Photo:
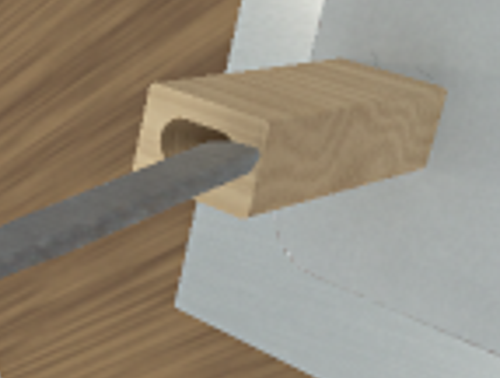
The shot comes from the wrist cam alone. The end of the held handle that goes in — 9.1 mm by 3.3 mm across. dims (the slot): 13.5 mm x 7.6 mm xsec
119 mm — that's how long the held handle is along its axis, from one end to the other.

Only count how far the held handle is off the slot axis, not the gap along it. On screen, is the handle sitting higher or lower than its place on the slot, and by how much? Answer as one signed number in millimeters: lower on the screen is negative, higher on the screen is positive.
-1.5 mm
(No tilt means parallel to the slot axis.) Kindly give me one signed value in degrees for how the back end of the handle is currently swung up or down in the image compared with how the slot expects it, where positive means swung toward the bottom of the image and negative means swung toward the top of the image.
+7°
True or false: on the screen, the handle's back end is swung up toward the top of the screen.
False
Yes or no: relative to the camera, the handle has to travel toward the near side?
No
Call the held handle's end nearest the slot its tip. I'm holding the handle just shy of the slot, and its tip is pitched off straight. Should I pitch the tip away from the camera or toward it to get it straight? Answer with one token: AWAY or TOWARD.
AWAY
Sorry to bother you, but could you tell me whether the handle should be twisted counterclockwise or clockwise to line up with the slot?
Clockwise
